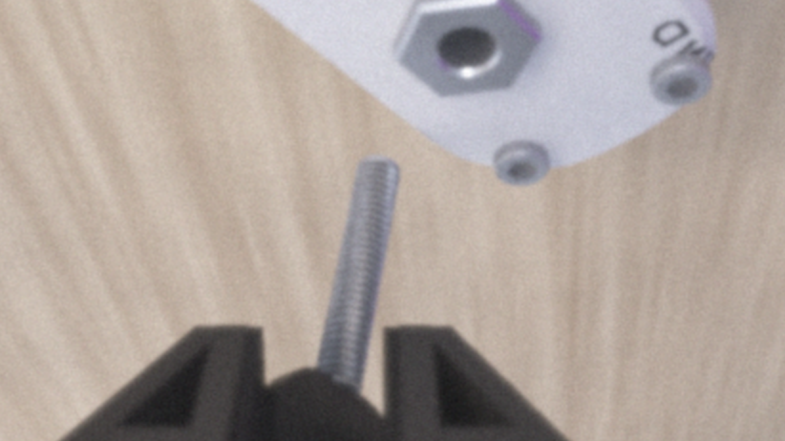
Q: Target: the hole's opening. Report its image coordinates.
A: (467, 51)
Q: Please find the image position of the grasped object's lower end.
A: (379, 168)
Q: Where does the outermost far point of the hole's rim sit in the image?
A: (467, 72)
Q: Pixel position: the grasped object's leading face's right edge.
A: (400, 169)
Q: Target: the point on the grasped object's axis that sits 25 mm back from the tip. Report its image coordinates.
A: (329, 422)
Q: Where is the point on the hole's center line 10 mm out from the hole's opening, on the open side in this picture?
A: (474, 145)
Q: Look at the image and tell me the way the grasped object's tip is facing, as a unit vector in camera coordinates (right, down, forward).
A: [0.15, -0.72, 0.68]
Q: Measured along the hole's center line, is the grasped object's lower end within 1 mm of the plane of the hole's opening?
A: yes
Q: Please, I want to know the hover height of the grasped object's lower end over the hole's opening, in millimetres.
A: 0 mm
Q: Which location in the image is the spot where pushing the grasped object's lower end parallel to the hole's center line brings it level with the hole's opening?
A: (379, 164)
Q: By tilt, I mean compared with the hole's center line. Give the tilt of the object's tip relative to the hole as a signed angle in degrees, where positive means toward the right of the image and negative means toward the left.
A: +9°
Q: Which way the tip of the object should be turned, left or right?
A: It should be turned to the left.
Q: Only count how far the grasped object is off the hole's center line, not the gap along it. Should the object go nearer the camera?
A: Yes
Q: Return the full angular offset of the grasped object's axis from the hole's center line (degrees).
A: 9 deg
